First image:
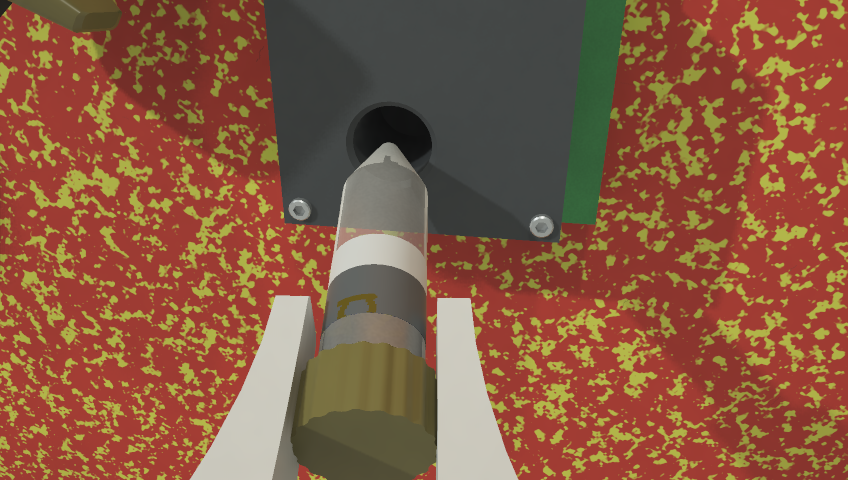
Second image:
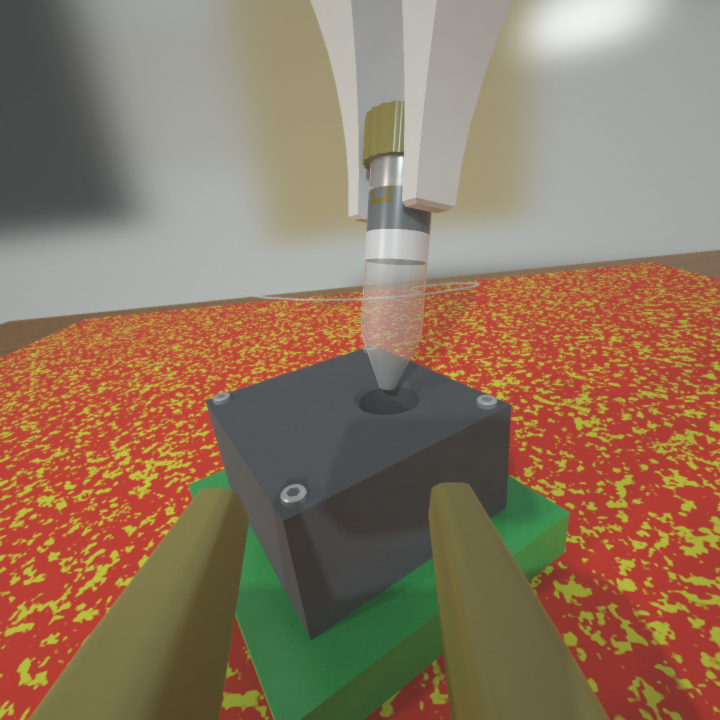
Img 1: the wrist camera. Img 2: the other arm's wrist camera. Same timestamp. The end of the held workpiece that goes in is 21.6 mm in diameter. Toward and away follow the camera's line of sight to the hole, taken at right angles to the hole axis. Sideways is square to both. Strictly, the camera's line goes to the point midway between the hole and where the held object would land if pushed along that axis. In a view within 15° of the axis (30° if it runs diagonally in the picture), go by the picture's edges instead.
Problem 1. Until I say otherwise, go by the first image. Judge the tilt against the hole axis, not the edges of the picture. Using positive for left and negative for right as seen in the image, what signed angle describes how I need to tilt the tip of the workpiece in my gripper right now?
-12.9°

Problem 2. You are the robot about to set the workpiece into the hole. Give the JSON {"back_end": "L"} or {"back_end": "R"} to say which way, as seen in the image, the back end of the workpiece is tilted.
{"back_end": "R"}

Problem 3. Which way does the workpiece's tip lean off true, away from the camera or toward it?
Toward

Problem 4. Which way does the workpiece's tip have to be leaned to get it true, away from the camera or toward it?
Away
